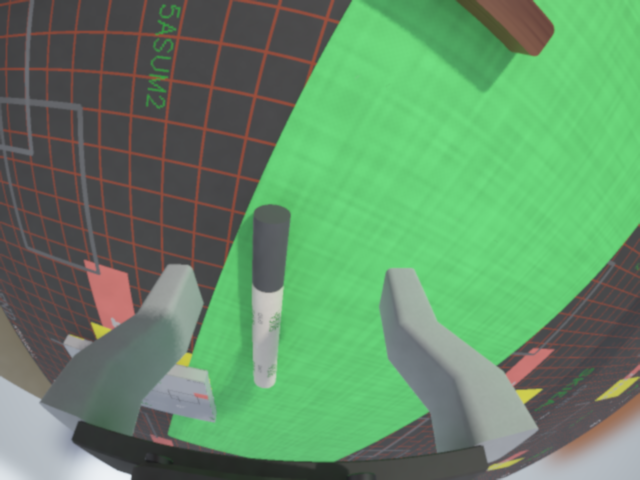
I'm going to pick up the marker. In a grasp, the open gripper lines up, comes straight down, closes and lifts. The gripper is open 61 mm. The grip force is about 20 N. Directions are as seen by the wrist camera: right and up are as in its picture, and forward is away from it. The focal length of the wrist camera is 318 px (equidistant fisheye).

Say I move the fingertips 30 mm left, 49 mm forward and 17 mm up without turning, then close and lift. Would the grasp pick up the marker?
Yes.

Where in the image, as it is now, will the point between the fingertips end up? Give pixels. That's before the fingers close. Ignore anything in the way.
[236, 238]
